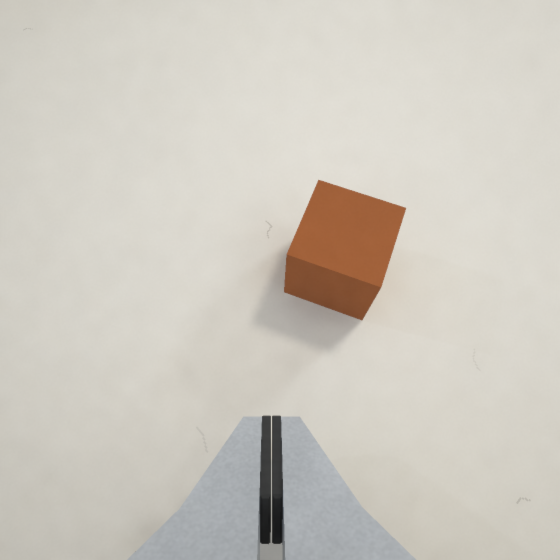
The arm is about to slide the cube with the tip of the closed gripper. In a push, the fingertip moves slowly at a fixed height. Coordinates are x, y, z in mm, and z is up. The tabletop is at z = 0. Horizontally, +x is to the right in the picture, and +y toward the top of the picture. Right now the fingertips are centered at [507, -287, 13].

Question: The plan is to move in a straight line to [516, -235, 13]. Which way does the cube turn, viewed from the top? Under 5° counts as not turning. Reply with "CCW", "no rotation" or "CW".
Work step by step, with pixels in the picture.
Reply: The push goes from [271, 436] to [306, 239].
In the picture, it goes mostly up.
The center of mass is at [341, 252].
The push's line passes left of the center of mass.
Pushing up, left of the center of mass, turns it clockwise.
Answer: CW

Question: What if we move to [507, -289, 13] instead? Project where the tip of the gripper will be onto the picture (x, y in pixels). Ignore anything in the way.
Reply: [271, 446]
